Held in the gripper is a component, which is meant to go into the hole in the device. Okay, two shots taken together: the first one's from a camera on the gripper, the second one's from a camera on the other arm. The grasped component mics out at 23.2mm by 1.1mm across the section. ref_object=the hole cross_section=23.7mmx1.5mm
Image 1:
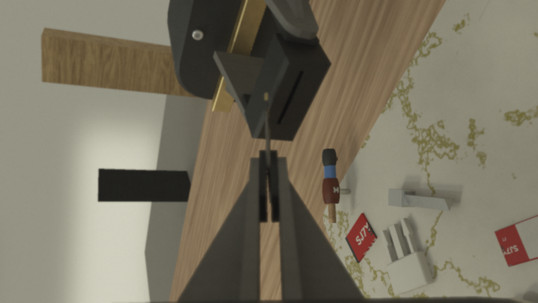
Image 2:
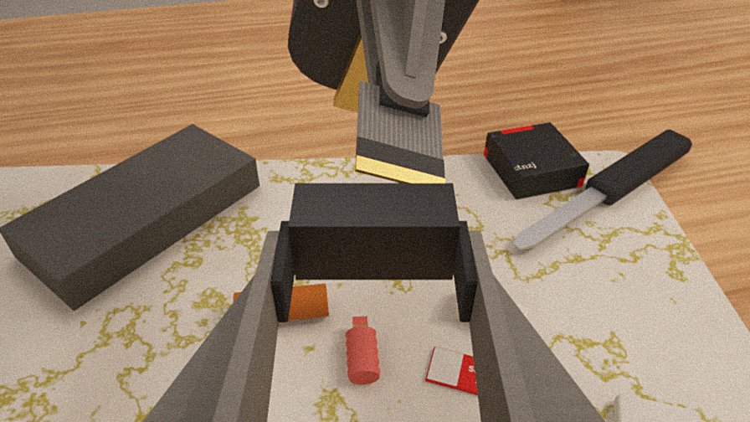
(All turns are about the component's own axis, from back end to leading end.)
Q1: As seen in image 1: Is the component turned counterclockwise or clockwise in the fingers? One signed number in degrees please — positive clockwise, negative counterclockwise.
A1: -2.0

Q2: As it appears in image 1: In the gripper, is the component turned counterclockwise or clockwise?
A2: counterclockwise

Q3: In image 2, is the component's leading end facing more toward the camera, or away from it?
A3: toward

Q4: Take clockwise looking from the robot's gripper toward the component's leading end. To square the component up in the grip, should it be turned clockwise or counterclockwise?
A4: clockwise
